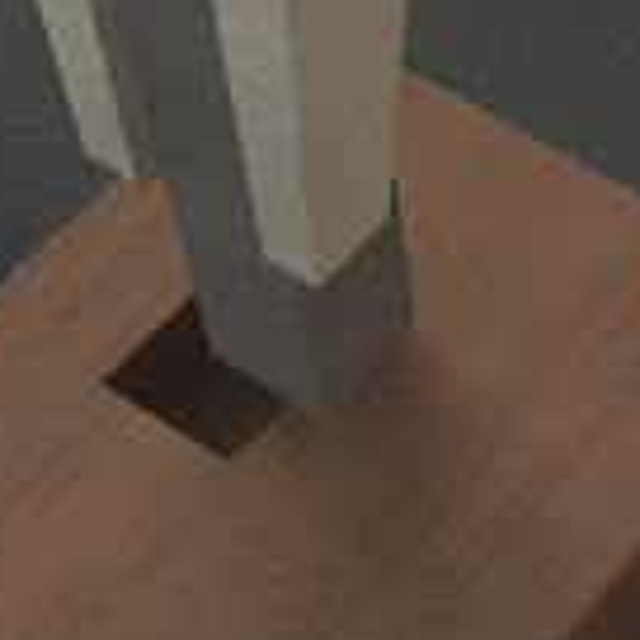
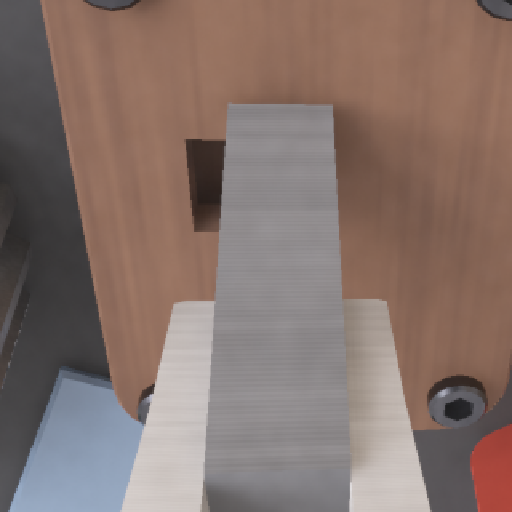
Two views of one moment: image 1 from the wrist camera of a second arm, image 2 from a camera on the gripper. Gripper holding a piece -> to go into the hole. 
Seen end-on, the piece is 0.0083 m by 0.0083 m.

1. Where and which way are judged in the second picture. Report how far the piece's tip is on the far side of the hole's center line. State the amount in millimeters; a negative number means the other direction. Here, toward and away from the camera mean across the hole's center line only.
-4.9
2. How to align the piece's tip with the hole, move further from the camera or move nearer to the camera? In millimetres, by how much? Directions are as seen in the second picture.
Further, 4.9 mm
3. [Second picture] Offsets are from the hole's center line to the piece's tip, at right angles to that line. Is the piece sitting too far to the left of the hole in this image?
No
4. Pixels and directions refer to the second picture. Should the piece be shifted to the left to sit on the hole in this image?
Yes
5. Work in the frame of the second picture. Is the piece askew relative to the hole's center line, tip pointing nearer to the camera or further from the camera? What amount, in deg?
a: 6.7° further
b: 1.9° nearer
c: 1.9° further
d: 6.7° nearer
d
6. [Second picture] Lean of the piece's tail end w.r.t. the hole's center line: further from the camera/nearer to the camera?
Further
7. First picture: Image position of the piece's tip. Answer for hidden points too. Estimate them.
[314, 335]
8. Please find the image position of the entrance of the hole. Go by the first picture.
[218, 368]
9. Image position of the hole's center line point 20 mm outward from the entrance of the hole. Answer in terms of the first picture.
[188, 127]
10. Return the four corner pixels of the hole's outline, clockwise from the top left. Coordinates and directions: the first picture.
[99, 383], [208, 278], [337, 354], [229, 464]
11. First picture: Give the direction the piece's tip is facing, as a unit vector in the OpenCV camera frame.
[0.03, 0.55, 0.84]
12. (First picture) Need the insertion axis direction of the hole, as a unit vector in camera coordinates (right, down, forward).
[-0.03, 0.63, 0.78]
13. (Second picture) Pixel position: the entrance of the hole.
[245, 187]
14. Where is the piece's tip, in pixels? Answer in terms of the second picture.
[281, 145]
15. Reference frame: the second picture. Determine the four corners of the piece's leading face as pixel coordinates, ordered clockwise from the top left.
[227, 103], [332, 104], [331, 183], [234, 183]
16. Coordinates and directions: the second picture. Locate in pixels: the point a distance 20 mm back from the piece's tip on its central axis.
[281, 324]
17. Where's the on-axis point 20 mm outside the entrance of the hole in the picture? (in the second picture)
[235, 344]
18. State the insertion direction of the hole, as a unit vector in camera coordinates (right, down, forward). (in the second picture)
[-0.10, -0.65, 0.76]
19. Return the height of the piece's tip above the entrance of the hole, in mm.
0.7 mm
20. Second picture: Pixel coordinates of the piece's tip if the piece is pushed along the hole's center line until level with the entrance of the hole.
[281, 141]
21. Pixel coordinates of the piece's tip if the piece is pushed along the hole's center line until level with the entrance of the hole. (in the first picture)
[315, 342]
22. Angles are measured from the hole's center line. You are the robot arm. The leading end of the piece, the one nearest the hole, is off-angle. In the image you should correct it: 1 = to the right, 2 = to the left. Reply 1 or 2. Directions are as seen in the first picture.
2
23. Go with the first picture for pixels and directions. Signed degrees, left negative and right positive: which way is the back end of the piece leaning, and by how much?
-4.5°
